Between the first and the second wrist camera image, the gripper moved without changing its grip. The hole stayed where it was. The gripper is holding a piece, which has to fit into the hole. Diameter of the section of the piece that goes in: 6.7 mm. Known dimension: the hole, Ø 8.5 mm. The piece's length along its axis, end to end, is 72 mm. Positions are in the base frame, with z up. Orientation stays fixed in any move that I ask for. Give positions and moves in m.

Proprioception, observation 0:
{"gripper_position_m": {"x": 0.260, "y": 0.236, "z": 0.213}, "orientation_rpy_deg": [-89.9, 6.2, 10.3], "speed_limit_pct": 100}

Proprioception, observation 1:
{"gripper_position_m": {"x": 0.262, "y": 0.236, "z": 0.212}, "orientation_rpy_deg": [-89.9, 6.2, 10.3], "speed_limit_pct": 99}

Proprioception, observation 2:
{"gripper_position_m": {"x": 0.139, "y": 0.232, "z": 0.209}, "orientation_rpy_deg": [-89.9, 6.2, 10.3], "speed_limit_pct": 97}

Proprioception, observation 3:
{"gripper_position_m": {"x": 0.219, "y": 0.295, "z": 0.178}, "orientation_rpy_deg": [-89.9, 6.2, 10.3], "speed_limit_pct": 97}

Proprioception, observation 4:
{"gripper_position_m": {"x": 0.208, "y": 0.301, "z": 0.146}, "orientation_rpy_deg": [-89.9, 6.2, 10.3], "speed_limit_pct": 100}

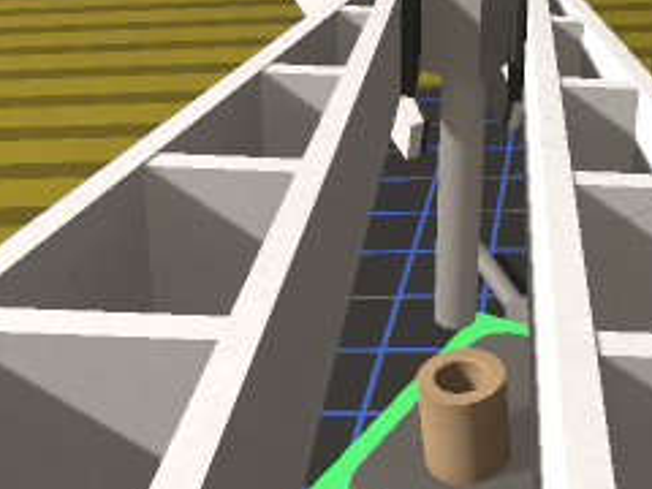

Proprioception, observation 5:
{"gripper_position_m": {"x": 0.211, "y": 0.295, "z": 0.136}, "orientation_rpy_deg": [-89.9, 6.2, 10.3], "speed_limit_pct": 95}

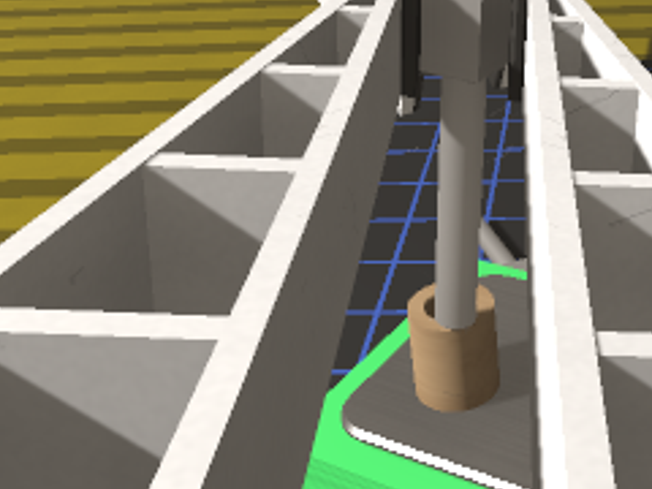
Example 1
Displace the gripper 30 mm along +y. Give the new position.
{"x": 0.211, "y": 0.325, "z": 0.136}
